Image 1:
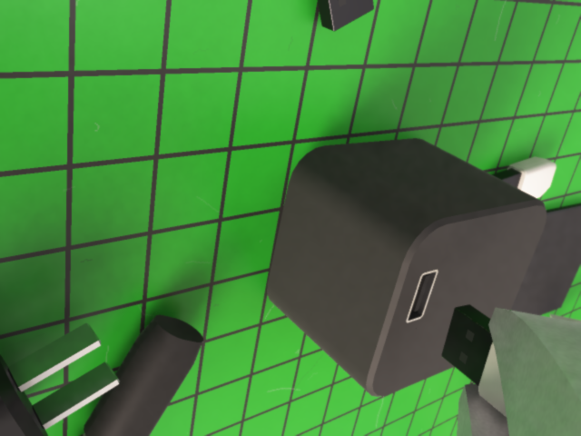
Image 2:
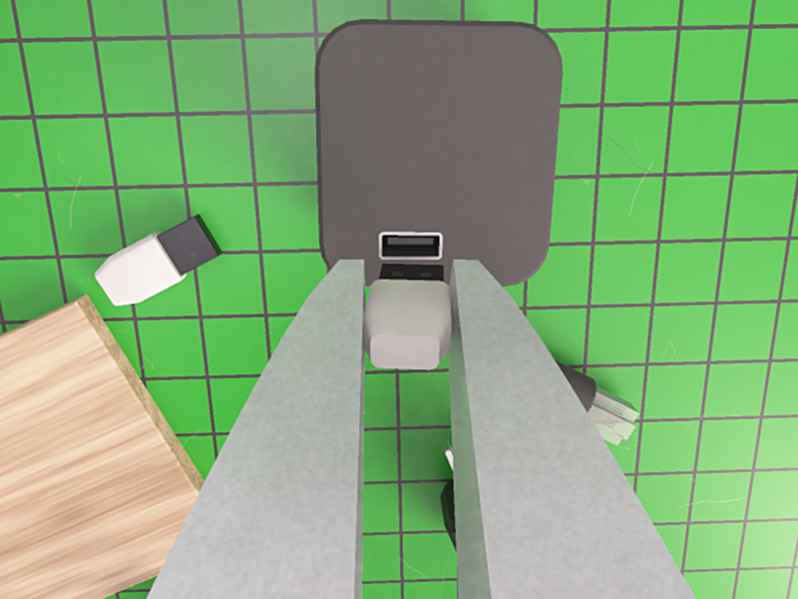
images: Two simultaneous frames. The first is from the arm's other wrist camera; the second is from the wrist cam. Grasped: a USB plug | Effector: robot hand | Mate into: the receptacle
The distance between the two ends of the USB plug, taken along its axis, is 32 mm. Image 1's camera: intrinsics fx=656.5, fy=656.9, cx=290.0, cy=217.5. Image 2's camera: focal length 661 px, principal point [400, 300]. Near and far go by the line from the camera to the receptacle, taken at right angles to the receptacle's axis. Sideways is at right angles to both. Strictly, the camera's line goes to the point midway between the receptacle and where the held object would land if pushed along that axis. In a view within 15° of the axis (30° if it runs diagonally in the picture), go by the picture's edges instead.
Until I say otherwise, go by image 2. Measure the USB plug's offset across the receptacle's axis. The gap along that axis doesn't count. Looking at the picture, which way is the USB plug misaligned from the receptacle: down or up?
Down
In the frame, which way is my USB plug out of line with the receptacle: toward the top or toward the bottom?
bottom
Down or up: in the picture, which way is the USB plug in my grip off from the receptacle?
down
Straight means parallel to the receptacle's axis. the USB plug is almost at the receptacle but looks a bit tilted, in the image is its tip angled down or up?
its tip is angled up.
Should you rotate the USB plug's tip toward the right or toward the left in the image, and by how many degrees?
Toward the left, 5°
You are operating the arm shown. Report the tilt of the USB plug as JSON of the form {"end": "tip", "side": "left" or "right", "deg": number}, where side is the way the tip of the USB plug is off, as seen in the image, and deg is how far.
{"end": "tip", "side": "right", "deg": 5}
